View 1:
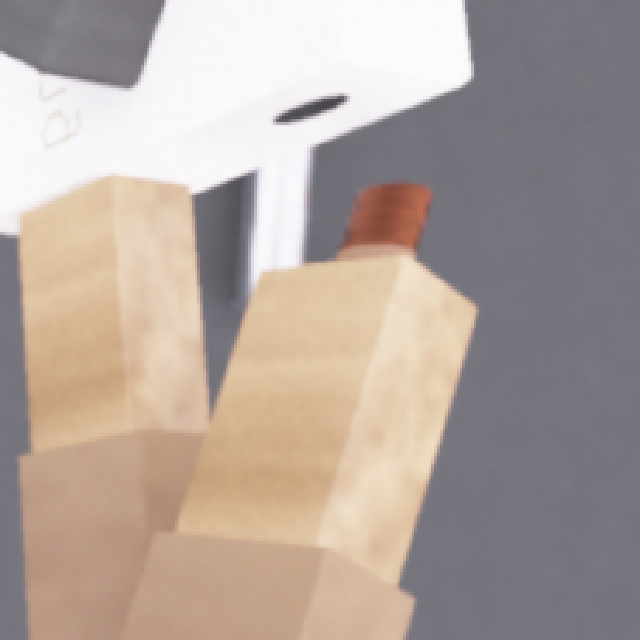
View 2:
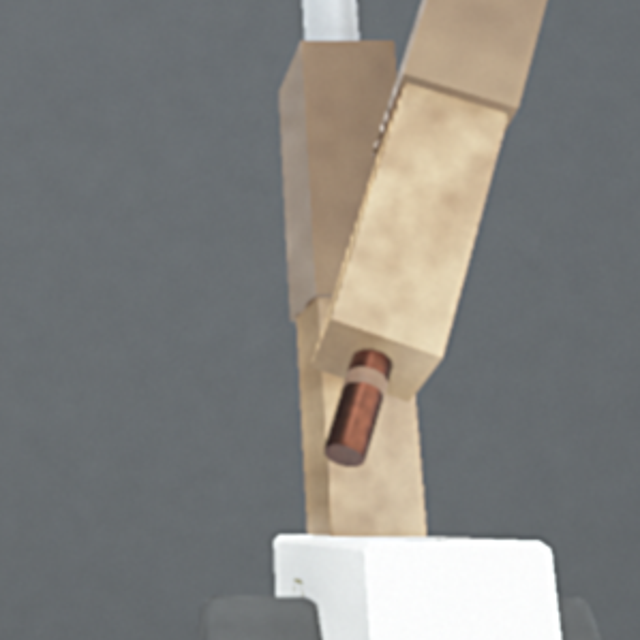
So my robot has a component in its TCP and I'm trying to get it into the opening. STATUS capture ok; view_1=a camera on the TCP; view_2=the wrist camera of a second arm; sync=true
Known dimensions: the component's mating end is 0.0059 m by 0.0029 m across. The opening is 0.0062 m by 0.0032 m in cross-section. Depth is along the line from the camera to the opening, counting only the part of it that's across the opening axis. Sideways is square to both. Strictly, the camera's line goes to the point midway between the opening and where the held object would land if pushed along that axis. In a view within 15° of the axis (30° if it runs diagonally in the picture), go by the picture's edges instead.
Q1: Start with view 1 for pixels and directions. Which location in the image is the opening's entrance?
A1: (310, 109)
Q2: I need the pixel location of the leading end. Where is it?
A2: (394, 194)
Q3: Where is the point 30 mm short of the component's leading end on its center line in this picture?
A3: (265, 611)
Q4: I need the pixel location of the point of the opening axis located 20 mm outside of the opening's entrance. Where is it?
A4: (338, 404)
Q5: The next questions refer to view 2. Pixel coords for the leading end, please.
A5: (343, 456)
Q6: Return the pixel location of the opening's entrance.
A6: (430, 540)
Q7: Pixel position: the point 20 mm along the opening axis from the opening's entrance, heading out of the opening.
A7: (407, 254)
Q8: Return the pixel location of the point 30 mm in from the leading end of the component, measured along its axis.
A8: (449, 99)
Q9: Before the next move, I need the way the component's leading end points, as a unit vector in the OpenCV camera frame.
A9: [-0.37, 0.83, -0.41]
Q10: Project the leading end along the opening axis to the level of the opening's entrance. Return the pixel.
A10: (349, 540)
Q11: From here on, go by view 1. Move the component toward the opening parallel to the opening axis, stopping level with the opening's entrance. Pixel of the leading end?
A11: (386, 115)
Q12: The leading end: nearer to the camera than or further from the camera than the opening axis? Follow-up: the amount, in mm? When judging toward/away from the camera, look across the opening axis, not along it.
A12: further, 3.6 mm
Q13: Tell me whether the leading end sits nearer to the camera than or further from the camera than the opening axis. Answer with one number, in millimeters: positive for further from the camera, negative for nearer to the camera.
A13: 3.6
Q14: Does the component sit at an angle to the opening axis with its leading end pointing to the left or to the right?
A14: right
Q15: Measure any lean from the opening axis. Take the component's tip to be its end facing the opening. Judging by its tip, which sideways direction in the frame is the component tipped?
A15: Right
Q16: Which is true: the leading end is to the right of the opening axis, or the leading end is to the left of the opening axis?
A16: right
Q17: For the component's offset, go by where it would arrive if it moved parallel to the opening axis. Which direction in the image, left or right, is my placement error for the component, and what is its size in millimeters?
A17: Right, 4.7 mm
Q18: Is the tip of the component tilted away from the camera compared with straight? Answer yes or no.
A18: yes
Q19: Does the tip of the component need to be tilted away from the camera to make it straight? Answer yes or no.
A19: no
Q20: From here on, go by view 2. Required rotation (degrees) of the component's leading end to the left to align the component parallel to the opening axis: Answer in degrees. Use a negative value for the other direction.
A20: -19.0
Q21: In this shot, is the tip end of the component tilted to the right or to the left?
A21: It's tilted to the left.
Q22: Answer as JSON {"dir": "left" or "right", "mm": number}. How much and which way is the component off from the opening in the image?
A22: {"dir": "left", "mm": 5.4}
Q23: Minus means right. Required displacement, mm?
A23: -5.4 mm
